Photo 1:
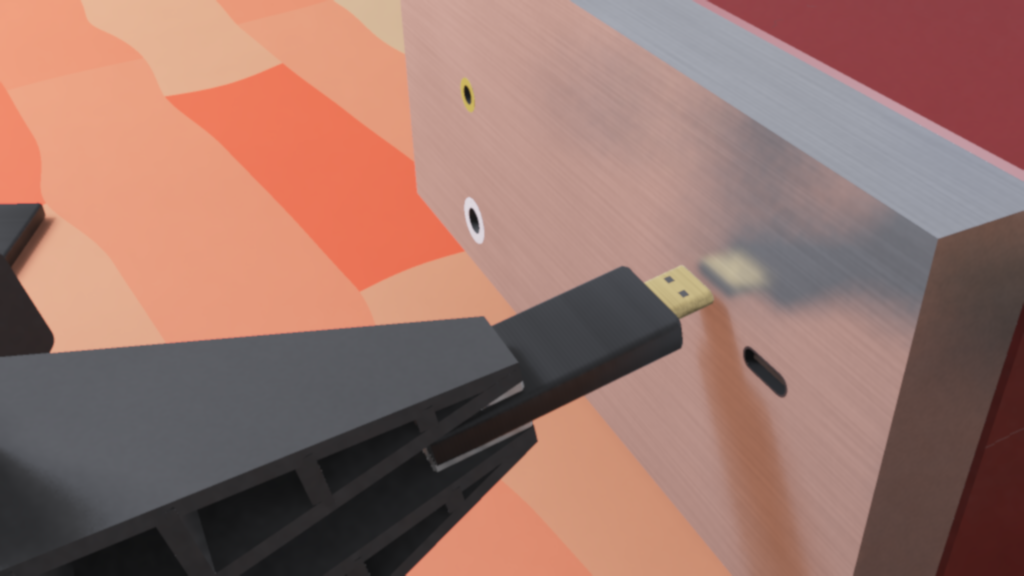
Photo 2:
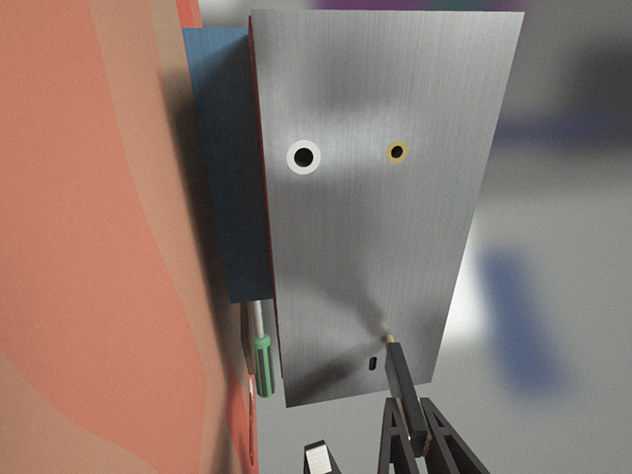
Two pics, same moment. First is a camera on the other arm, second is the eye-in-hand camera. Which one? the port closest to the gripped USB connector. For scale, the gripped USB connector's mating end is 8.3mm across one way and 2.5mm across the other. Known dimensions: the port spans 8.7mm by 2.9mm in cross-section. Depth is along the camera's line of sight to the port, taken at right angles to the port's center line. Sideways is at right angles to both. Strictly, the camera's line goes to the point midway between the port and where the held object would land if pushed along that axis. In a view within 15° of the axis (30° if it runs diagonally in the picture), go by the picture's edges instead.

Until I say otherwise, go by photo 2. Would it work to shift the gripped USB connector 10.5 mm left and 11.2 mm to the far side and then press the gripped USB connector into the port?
Not yet. Swing the gripped USB connector's rear end 9° right and 5° to the far side, pivoting on its tip. Then make that move, and slide it straight in.
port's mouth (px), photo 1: (764, 371)
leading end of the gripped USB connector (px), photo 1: (697, 283)
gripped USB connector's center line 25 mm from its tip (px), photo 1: (537, 359)
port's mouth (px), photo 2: (372, 363)
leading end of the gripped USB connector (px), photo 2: (388, 341)
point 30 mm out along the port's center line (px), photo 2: (399, 428)
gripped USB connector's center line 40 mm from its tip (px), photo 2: (413, 434)
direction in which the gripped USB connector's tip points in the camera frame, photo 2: [0.00, -0.47, 0.88]
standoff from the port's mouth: 1.3 mm
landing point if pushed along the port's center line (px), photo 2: (387, 339)
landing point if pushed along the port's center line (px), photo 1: (705, 281)

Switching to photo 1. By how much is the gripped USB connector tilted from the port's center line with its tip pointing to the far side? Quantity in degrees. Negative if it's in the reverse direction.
-8

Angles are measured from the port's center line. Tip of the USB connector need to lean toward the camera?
No
